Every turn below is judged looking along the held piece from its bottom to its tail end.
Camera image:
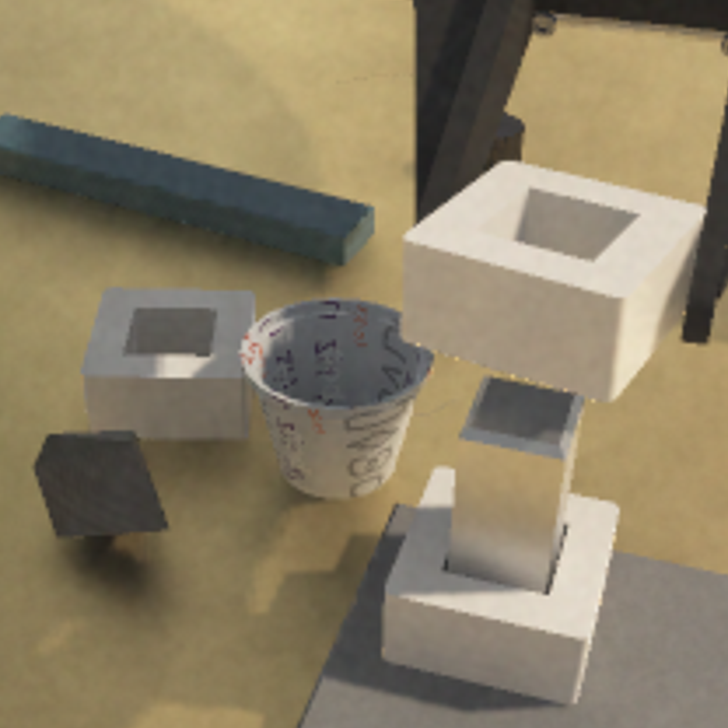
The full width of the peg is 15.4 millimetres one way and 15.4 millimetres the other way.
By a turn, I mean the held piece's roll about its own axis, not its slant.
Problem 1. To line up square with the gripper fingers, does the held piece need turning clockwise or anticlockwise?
Clockwise
